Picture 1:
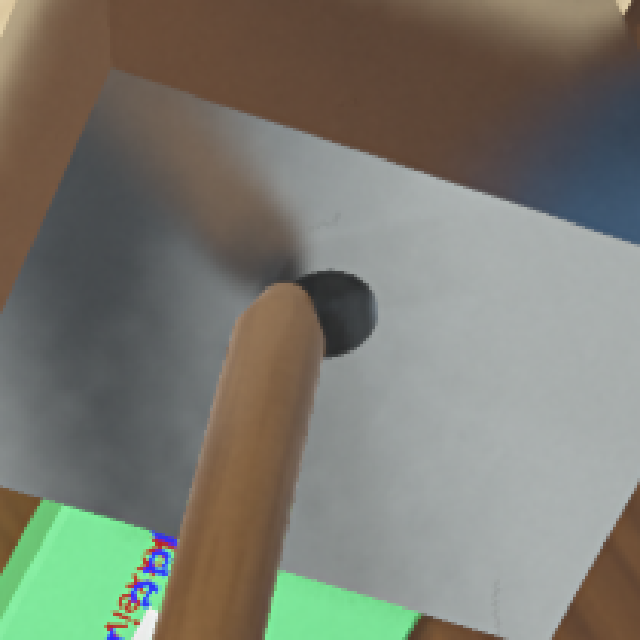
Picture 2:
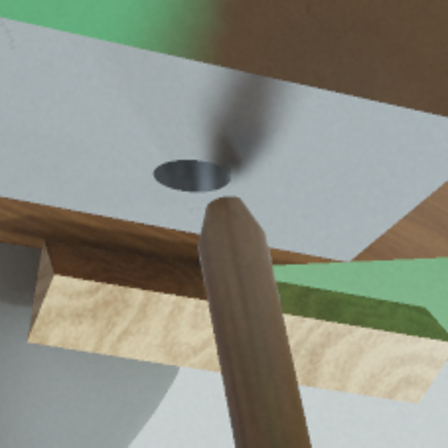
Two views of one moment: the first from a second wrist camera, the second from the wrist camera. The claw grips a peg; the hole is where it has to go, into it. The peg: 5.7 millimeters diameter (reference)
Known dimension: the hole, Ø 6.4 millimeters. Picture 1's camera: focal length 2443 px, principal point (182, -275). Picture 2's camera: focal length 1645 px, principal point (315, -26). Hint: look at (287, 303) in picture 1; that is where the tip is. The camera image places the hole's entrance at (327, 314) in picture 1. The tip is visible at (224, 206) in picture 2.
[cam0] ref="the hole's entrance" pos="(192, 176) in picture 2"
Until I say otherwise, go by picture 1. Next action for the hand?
Tilt the peg's rear end 15 degrees right and 4 degrees closer to the camera, pivoting on its tip. Move the peg 2 mm right and 2 mm farther from the camera. Then slide it straight in.
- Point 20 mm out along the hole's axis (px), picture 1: (366, 525)
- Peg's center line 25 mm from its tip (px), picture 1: (214, 612)
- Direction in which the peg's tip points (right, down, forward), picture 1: [0.19, -0.44, 0.88]
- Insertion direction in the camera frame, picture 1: [-0.05, -0.35, 0.93]
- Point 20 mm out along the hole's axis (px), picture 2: (172, 417)
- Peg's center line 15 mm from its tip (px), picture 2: (258, 373)
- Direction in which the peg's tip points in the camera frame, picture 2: [-0.21, -0.78, 0.59]
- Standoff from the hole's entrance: 2 mm
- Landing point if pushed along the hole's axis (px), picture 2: (225, 187)
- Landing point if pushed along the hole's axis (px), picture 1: (284, 288)
